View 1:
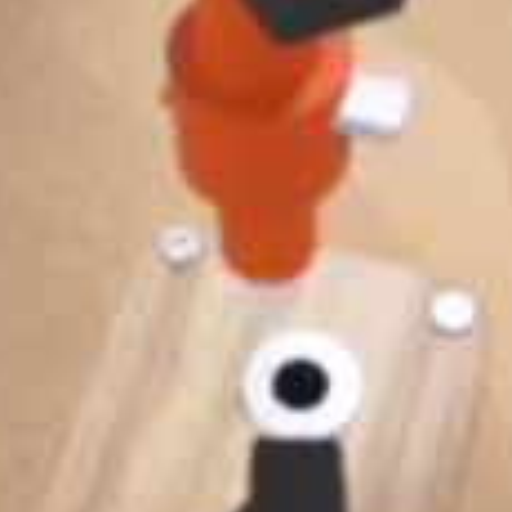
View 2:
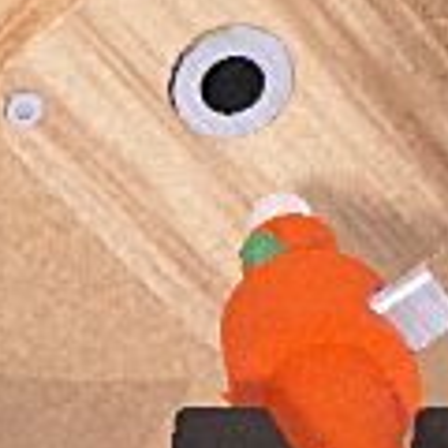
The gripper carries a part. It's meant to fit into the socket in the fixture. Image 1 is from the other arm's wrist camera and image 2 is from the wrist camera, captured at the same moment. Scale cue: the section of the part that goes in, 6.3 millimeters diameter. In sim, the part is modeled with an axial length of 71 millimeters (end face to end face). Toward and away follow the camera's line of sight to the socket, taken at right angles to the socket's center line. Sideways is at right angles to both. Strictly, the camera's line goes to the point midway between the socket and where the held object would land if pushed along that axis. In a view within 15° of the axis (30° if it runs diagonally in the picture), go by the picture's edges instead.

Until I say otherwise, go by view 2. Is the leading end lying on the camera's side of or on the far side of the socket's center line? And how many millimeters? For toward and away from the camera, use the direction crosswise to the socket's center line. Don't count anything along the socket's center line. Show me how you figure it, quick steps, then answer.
View 2: leading end at x=279, y=218, socket at x=232, y=85
View 1: leading end at x=270, y=299, socket at x=300, y=384
Let g be the gap along the axis, d the offset away from view 2's camera, and s the offset to the right in view 2
s ≈ -0.7 mm
In view 2 it looks 14.9 mm out along the axis: 0.48 g + 0.88 d = 14.9
In view 1 it looks 8.9 mm out along the axis: 0.44 g - 0.72 d - 0.54 s = 8.9
Solving: g = 24.9 mm, d = 3.4 mm
Final answer: 3.4 mm to the far side
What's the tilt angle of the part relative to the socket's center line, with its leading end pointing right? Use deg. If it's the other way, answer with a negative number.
+3
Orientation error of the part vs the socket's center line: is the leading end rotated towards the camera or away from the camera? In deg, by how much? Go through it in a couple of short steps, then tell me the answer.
Leading end at x=279, y=218
30 mm back along its center line: x=316, y=359
If it were straight, that would be at x=345, y=381
The difference has a component of 29.0 px towards the camera
At about 8.66 px/mm, that's 29.0 / 8.66 = 3.3 mm
Its back end leans asin(3.3 / 30) = 6° that way, so its leading end points away from the camera
Final answer: 6 degrees away
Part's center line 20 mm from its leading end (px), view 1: x=265, y=174
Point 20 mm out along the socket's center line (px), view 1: x=295, y=301
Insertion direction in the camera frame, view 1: [0.03, 0.43, 0.90]
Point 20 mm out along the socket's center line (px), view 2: x=266, y=168
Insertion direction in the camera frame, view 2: [0.00, -0.57, 0.82]
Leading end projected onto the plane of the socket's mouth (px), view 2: x=236, y=111
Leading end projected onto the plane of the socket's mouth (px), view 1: x=280, y=403
